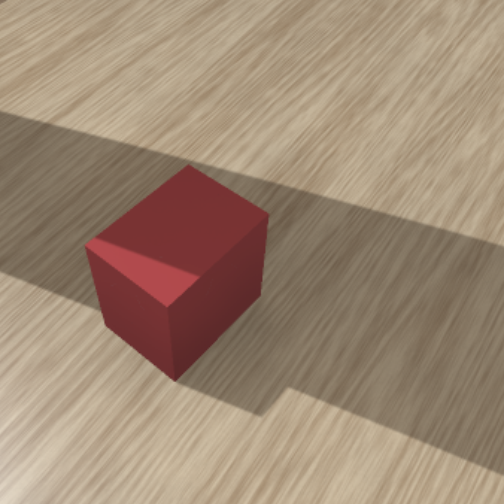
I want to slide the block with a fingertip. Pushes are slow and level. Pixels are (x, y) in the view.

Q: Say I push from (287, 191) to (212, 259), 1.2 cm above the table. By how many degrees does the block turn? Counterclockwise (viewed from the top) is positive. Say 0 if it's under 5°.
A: 0
